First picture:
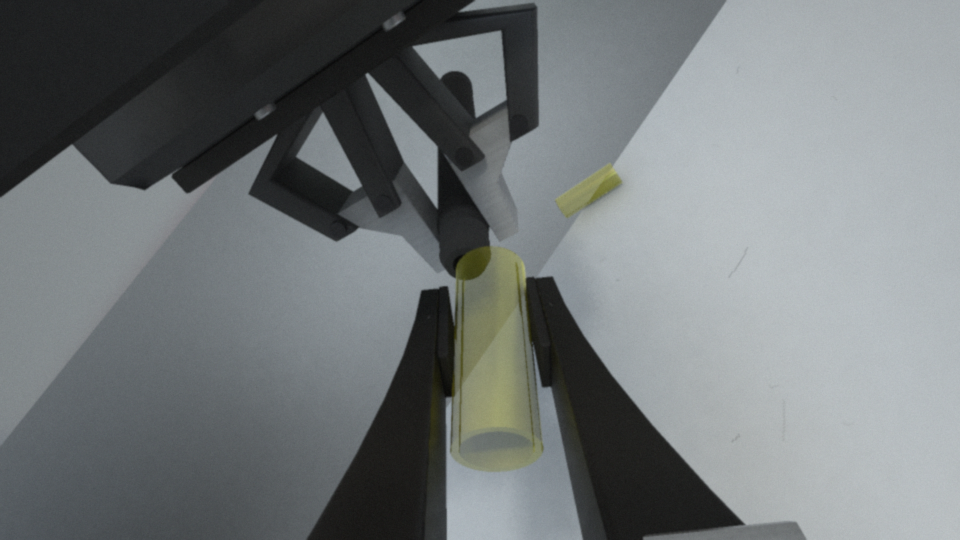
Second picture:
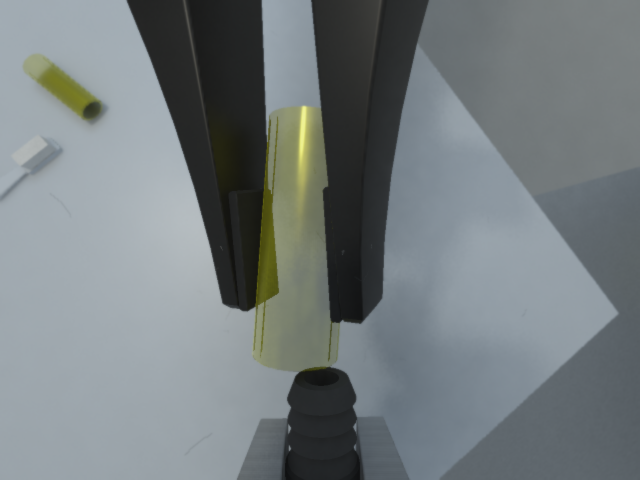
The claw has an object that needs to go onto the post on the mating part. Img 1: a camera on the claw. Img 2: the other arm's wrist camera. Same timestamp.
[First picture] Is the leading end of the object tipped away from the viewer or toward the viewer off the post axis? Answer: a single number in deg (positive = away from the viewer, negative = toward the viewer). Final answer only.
-4.1

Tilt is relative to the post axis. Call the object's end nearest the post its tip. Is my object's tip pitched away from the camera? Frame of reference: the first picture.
No.

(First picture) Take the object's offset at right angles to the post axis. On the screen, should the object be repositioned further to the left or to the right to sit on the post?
It should be repositioned further to the left.

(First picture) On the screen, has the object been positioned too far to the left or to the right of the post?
It has been positioned too far to the right.

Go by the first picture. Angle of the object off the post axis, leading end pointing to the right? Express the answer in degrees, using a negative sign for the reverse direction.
+3.1

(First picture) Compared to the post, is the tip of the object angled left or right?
Right.

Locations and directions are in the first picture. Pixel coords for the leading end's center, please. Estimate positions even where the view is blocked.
x=490, y=271

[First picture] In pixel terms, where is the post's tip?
x=465, y=264

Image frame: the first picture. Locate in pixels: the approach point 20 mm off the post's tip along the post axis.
x=469, y=321

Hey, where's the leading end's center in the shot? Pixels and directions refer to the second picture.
x=295, y=355

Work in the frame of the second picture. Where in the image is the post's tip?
x=321, y=377

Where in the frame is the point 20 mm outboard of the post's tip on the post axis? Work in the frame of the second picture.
x=320, y=274

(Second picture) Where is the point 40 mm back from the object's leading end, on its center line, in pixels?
x=309, y=155

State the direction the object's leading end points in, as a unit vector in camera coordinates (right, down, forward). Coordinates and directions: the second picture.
[-0.07, 1.00, 0.00]

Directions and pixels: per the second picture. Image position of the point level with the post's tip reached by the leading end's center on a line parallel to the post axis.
x=295, y=371

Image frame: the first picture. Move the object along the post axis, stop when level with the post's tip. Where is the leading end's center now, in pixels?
x=489, y=263
